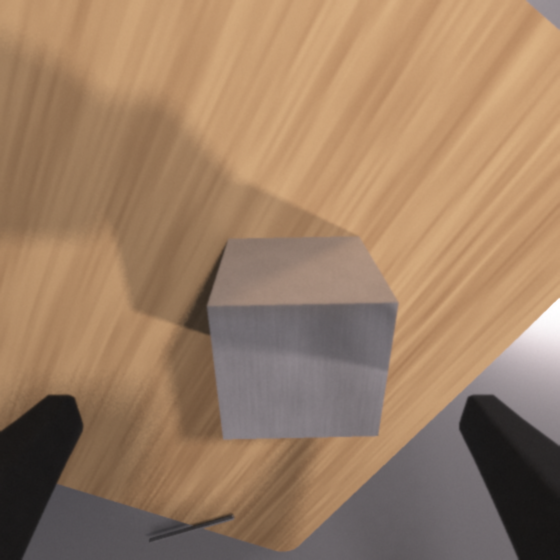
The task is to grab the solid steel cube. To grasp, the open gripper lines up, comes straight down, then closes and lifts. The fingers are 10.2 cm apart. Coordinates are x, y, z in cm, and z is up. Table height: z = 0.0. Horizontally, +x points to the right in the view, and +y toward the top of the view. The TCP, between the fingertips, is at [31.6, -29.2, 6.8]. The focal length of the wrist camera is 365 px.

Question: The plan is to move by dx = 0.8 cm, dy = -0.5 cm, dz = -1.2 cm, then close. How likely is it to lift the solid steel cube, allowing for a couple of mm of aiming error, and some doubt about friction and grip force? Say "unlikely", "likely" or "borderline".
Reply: unlikely

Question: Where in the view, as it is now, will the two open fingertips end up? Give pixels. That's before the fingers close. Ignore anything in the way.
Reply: [130, 392] and [467, 392]

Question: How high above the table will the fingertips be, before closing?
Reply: 5.5 cm

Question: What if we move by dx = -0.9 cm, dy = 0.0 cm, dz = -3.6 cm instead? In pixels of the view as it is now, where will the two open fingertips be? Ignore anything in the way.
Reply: [102, 331] and [391, 332]

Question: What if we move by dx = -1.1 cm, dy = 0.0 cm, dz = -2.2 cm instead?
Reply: [77, 358] and [398, 359]

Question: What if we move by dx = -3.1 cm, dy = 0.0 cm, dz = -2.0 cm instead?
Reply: [11, 362] and [337, 362]

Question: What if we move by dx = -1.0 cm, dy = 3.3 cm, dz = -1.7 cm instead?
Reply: [39, 269] and [422, 271]

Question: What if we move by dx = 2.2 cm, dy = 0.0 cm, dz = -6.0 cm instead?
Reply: [203, 297] and [449, 298]

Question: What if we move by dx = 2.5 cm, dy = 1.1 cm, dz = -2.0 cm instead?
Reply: [186, 331] and [523, 331]
